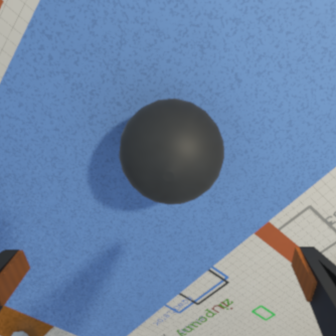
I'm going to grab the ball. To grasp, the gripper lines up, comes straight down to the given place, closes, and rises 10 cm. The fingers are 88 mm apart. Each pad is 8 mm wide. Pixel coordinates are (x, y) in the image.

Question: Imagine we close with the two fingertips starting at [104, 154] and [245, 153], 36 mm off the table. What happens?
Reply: It's held firmly, and lifts cleanly.
